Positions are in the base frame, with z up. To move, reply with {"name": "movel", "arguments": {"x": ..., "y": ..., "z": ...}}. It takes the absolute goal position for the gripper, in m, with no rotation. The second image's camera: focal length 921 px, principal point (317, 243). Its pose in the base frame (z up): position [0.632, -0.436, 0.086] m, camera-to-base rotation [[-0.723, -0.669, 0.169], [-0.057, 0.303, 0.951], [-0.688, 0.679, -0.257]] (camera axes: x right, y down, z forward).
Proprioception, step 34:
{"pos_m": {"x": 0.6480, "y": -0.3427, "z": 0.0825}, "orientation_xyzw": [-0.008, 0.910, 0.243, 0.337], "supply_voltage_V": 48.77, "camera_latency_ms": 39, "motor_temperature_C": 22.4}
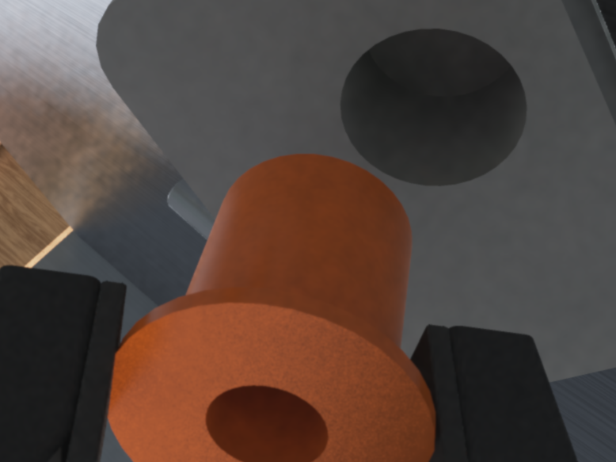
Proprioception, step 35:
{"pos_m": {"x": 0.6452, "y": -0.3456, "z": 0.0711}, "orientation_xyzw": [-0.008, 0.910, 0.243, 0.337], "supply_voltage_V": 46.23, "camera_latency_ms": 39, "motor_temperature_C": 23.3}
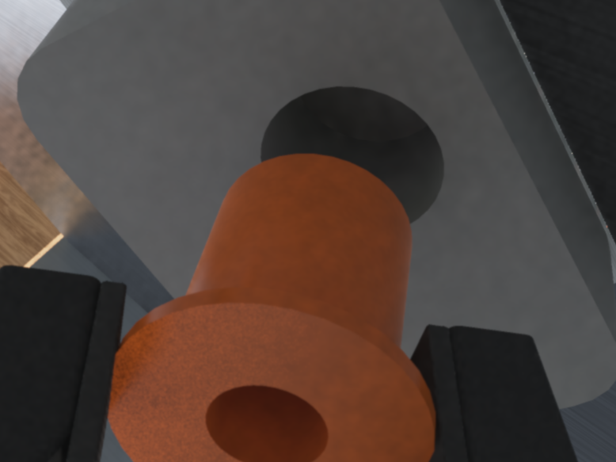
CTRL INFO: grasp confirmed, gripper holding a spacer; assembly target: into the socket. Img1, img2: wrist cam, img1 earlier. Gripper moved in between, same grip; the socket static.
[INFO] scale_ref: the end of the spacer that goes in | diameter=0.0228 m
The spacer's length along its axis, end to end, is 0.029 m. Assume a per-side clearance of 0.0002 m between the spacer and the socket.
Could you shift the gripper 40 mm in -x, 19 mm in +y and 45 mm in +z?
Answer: {"name": "movel", "arguments": {"x": 0.6052, "y": -0.3266, "z": 0.1161}}
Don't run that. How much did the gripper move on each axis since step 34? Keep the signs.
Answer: {"x": -0.0028, "y": -0.0029, "z": -0.0114}
